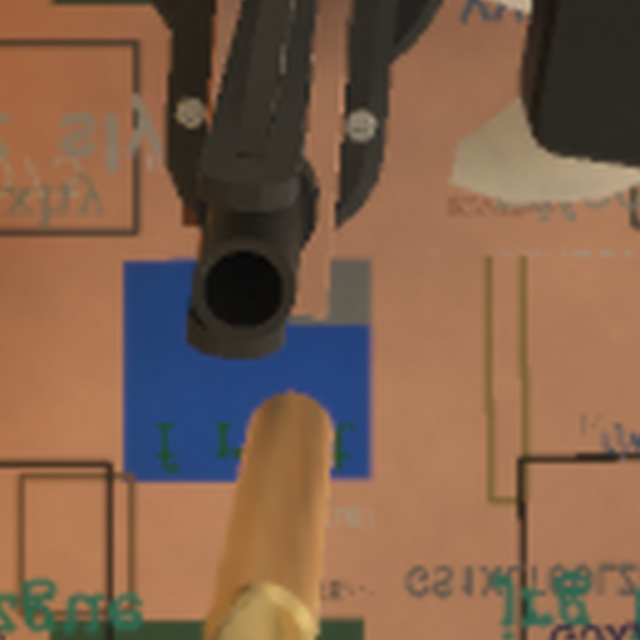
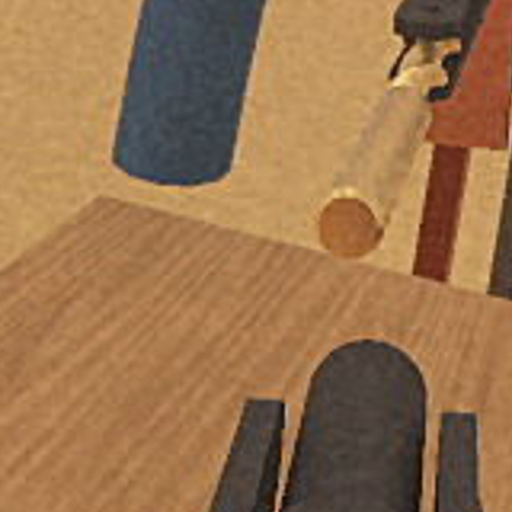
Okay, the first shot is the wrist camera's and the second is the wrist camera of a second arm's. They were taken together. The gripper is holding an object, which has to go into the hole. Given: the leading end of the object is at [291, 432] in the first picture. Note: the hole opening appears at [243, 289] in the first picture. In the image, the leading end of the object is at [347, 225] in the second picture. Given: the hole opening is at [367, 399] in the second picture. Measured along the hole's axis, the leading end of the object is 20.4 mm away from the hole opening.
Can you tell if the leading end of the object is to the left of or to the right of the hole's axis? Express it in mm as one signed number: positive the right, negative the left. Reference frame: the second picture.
-4.8

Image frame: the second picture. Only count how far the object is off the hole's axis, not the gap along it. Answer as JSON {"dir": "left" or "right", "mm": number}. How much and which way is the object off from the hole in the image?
{"dir": "left", "mm": 4.8}

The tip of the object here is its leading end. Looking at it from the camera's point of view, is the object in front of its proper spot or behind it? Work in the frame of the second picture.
front

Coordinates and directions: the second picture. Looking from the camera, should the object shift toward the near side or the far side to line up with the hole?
Far side

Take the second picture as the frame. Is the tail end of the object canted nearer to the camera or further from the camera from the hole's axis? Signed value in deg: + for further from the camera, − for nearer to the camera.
+1

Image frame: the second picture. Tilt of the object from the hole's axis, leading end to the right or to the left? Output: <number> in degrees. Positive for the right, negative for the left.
-6

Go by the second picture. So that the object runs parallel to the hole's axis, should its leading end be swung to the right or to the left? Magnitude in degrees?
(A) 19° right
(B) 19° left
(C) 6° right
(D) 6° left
C
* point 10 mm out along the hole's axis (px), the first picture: [236, 331]
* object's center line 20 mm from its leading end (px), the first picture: [276, 528]
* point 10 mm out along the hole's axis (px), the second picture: [376, 338]
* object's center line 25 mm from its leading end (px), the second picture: [388, 144]
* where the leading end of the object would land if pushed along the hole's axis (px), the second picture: [323, 329]
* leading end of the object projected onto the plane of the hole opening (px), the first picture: [299, 335]
